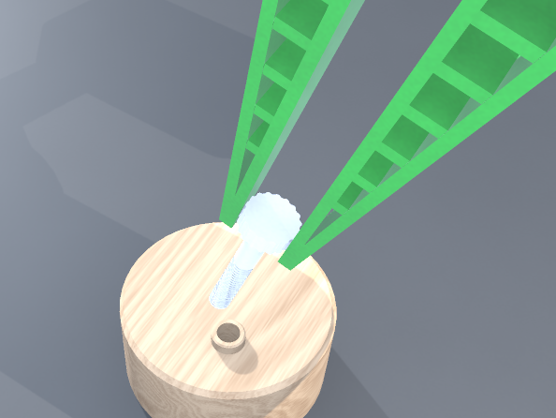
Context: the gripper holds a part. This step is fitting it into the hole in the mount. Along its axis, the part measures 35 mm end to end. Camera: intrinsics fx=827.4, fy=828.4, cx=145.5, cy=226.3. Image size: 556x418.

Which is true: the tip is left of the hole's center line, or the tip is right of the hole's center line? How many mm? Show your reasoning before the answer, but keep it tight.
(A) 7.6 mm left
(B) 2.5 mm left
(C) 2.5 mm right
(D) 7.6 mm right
Tip at [219, 300], hole at [228, 332]
Gap along the axis ≈ 12.1 mm
Pushed straight in, it lands at [217, 329]
Its miss has a component of 10.7 px left
Scale that way ≈ 4.2 px/mm
Offset = 10.7 / 4.2 = 2.5 mm
=> B

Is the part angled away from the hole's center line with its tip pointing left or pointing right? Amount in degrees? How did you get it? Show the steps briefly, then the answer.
Tip at [219, 300]
30 mm back along its center line: [264, 230]
If it were straight, that would be at [222, 212]
The difference has a component of 43.0 px right
At about 5.03 px/mm, that's 43.0 / 5.03 = 8.5 mm
Its tail end leans asin(8.5 / 30) = 16° that way, so its tip points left
=> left, 16°

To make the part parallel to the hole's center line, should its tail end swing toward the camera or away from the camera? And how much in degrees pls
away, 6°

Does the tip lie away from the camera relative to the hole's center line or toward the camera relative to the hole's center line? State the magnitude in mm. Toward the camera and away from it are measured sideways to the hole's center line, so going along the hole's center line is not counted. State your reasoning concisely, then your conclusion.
Tip at [219, 300], hole at [228, 332]
Gap along the axis ≈ 12.1 mm
Pushed straight in, it lands at [217, 329]
Its miss has a component of 2.2 px away from the camera
Scale that way ≈ 3.51 px/mm
Offset = 2.2 / 3.51 = 0.6 mm
=> away, 0.6 mm
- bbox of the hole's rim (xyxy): [216, 322, 240, 342]
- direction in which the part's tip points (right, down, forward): [-0.23, 0.54, 0.81]
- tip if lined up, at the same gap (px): [230, 303]
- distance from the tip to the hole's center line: 2.6 mm
